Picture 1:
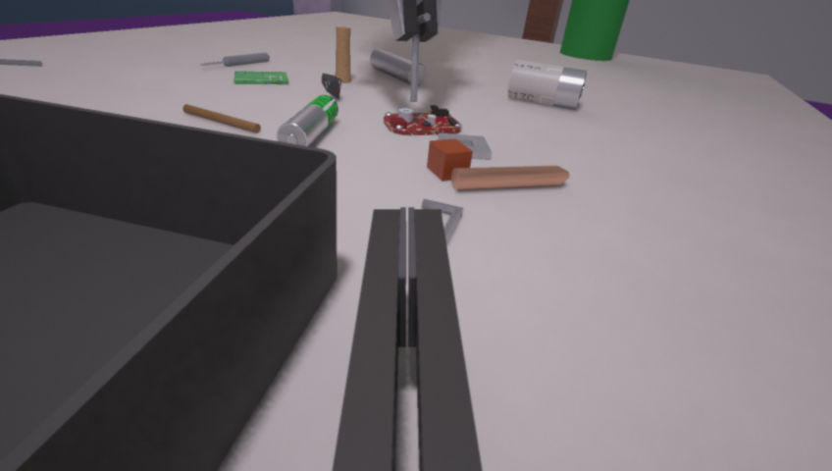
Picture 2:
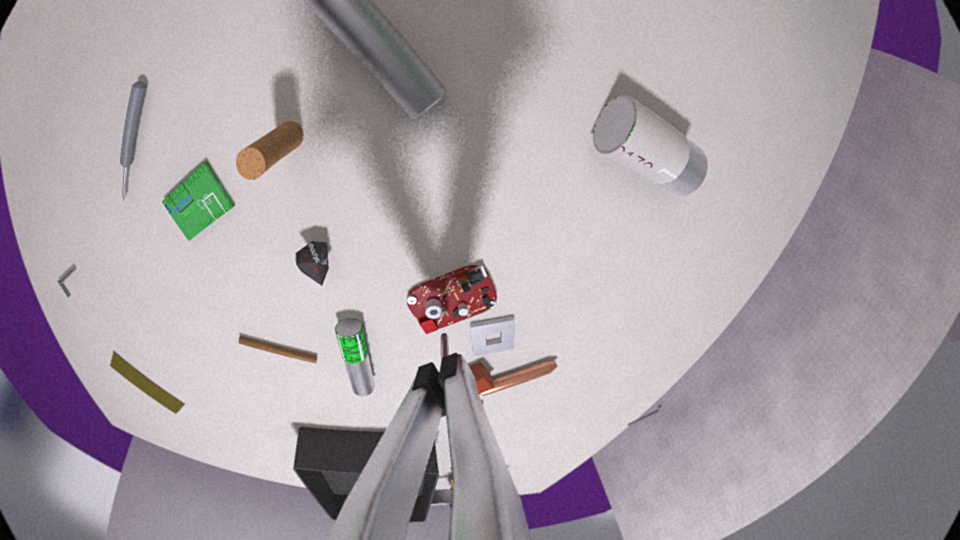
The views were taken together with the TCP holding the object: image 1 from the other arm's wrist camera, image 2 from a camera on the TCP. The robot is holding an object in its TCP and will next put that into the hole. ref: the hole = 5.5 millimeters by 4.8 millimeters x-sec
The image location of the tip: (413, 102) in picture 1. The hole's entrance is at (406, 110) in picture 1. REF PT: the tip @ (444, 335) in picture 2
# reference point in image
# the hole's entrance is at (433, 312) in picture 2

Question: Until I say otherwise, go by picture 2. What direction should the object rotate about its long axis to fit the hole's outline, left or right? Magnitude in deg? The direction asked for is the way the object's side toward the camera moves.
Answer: Can't tell exactly from this view: probably between 22° left and 19° right. A closer look or another angle would help.
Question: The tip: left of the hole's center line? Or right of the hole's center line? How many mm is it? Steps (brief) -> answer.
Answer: Tip at (444, 335), hole at (433, 312)
Gap along the axis ≈ 9.4 mm
Pushed straight in, it lands at (442, 324)
Its miss has a component of 7.5 px right
Scale that way ≈ 1.62 px/mm
Offset = 7.5 / 1.62 = 4.6 mm
Final answer: right, 4.6 mm
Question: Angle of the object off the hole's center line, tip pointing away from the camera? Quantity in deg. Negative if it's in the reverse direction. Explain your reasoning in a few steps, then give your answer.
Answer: Tip at (444, 335)
20 mm back along its center line: (444, 354)
If it were straight, that would be at (447, 360)
The difference has a component of 6.1 px towards the camera
At about 1.13 px/mm, that's 6.1 / 1.13 = 5.4 mm
Its back end leans asin(5.4 / 20) = 16° that way, so its tip points away from the camera
Final answer: +16
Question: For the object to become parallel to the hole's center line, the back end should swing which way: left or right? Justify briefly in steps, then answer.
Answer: Tip at (444, 335)
20 mm back along its center line: (444, 354)
If it were straight, that would be at (447, 360)
The difference has a component of 2.0 px left
At about 1.78 px/mm, that's 2.0 / 1.78 = 1.1 mm
Its back end leans asin(1.1 / 20) = 3° that way, so its tip points right
Final answer: right
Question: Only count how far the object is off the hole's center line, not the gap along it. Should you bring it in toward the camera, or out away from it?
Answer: In toward the camera
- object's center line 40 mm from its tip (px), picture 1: (415, 37)
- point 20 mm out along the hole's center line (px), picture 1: (408, 81)
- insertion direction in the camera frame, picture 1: [-0.08, 0.84, 0.53]
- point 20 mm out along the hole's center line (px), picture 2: (436, 336)
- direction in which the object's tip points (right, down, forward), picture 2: [-0.11, -0.34, 0.93]
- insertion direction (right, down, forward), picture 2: [-0.17, -0.58, 0.80]
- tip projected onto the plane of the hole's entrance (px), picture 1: (412, 116)
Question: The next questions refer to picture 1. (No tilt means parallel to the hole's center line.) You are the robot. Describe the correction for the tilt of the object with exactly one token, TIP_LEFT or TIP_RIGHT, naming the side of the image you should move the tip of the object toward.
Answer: TIP_LEFT
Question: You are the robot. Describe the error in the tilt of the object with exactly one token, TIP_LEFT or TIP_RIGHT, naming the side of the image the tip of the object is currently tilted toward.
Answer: TIP_RIGHT
